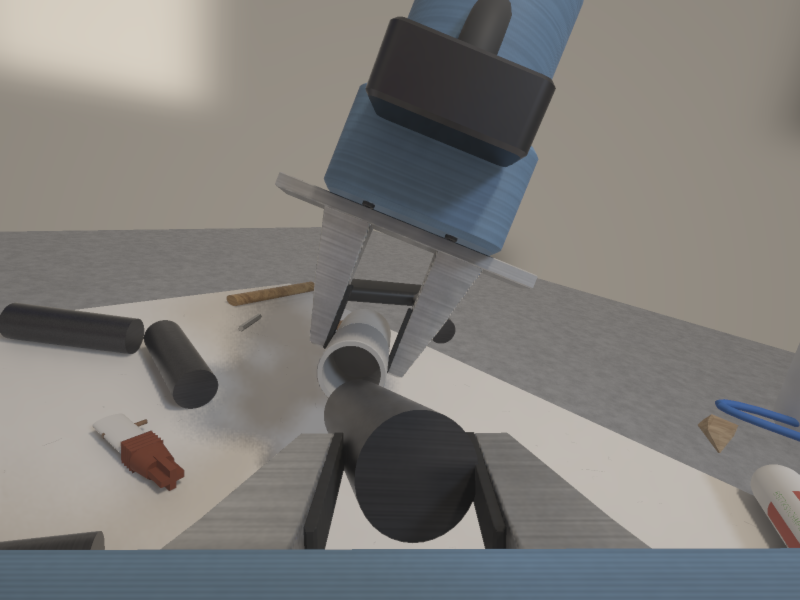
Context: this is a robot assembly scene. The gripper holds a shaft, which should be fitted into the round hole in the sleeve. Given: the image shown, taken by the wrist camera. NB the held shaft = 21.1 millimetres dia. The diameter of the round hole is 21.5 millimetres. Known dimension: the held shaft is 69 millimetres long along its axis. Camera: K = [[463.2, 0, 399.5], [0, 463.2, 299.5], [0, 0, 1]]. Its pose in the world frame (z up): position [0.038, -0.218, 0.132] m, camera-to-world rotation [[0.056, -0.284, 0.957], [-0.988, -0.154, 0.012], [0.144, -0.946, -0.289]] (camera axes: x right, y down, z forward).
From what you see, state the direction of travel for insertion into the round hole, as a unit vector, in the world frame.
[0.99, 0.03, -0.13]

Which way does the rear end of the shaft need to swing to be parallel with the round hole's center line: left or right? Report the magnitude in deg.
Left, 9.0°

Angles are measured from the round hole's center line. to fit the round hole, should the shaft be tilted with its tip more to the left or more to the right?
right

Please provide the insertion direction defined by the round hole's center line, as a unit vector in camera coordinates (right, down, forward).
[0.01, -0.17, 0.99]

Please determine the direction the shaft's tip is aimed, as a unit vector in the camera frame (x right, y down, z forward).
[-0.23, 0.09, 0.97]

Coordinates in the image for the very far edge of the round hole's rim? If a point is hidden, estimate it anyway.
(343, 401)

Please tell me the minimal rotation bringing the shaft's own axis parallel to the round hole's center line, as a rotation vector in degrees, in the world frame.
[-1, -17, -11]

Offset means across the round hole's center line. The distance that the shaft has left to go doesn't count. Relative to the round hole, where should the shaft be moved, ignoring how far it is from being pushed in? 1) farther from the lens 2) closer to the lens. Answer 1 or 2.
2

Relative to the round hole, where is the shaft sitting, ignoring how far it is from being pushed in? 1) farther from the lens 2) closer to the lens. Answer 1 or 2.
1

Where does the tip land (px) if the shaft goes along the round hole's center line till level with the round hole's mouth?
(365, 384)

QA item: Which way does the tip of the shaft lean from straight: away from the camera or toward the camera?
The tip leans 18.2° away from the camera.

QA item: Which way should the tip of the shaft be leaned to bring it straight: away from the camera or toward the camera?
The tip should be leaned 18.2° toward the camera.

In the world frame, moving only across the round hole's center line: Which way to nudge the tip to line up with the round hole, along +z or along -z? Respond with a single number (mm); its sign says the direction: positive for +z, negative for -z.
3.0

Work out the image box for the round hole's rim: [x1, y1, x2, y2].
[322, 345, 380, 402]

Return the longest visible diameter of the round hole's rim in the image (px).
59 px

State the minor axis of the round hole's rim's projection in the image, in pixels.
56 px

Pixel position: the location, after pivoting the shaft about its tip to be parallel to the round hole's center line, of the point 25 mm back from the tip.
(349, 454)

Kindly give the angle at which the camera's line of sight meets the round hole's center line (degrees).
19.6°

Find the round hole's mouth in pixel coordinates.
(351, 374)

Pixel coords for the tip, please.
(358, 414)
